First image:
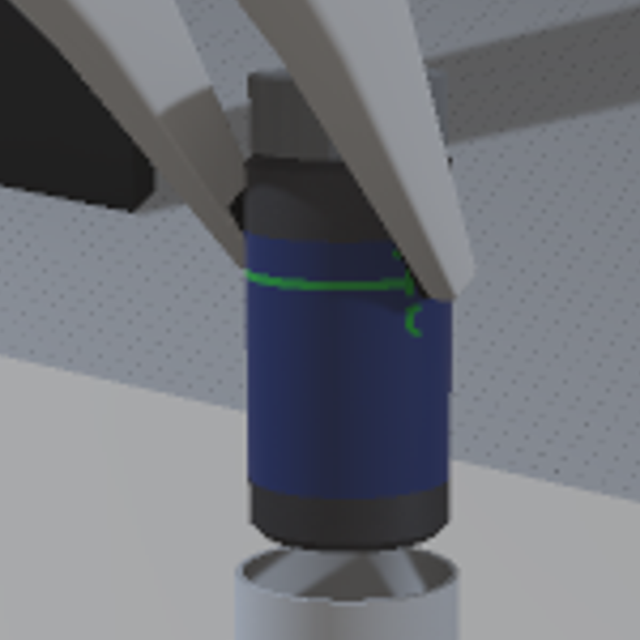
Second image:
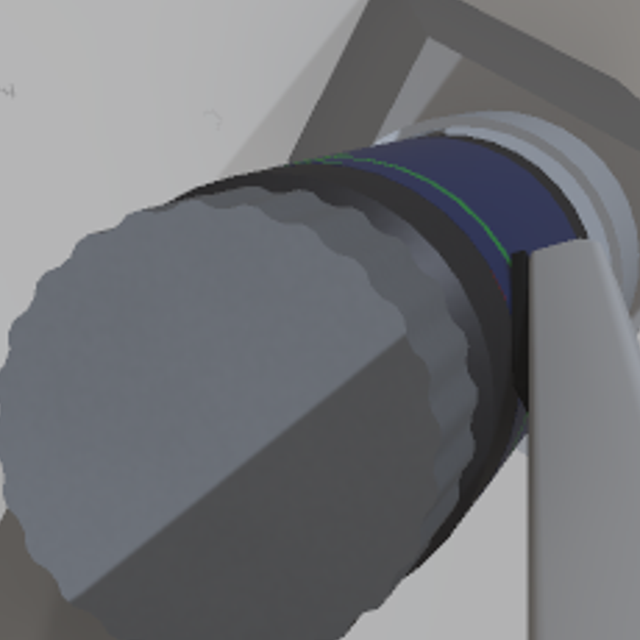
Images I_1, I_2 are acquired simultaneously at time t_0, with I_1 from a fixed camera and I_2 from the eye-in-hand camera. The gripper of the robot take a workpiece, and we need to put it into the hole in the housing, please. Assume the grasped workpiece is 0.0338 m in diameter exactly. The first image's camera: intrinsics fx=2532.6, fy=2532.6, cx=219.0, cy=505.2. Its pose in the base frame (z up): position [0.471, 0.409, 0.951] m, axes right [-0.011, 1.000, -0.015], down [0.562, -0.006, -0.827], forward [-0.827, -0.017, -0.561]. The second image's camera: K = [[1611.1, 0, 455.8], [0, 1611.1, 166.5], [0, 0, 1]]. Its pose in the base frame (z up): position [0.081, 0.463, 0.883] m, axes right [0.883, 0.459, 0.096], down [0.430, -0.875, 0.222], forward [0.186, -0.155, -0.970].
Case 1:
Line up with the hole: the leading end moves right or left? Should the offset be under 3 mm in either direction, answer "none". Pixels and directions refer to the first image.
none

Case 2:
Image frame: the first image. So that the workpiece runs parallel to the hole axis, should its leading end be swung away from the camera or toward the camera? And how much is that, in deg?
0.3 deg away

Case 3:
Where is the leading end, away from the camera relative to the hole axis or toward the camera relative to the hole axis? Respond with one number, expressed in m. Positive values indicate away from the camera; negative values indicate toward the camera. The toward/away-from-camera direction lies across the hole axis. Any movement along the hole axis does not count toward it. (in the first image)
0.0000
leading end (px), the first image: (349, 529)
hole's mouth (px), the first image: (346, 570)
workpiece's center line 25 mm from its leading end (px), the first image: (349, 383)
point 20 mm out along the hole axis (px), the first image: (347, 455)
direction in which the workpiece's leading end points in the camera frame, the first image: [0.02, 0.97, 0.25]
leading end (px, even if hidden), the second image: (451, 281)
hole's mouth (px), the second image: (462, 276)
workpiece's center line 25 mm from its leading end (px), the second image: (396, 317)
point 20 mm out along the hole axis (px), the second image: (424, 301)
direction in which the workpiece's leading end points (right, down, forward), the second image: [0.21, -0.07, 0.97]
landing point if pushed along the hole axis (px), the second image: (463, 273)
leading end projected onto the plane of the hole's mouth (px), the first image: (349, 570)
